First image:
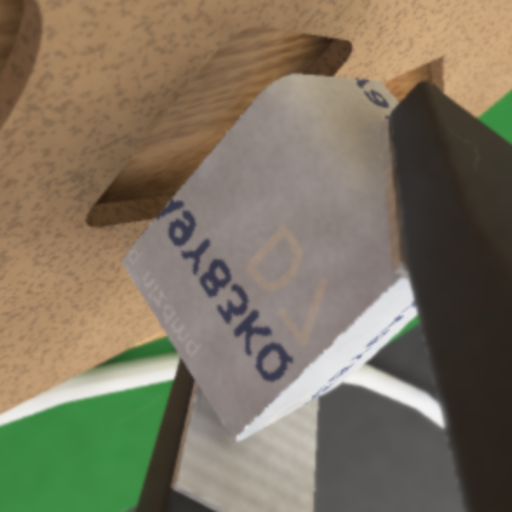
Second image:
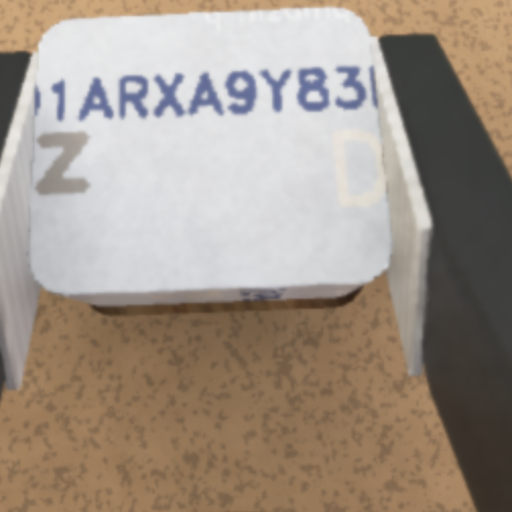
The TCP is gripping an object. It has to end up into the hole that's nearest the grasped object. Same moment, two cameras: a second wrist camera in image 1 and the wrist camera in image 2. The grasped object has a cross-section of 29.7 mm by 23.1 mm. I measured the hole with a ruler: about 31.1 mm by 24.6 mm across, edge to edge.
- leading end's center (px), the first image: (258, 170)
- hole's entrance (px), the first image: (226, 131)
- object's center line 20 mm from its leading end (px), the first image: (366, 315)
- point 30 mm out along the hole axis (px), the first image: (386, 347)
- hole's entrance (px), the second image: (219, 192)
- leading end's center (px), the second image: (214, 183)
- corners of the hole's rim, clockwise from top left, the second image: (83, 90), (348, 78), (370, 306), (78, 317)
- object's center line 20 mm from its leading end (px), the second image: (207, 146)
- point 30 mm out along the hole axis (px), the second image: (209, 138)
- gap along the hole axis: 6 mm
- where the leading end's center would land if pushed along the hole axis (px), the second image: (216, 192)
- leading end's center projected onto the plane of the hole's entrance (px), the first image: (228, 129)
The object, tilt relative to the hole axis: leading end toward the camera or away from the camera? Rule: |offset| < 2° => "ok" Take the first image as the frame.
ok
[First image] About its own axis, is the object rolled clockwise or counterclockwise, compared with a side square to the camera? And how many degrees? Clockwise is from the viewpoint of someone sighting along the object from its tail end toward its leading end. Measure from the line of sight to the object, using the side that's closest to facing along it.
counterclockwise, 30.5°
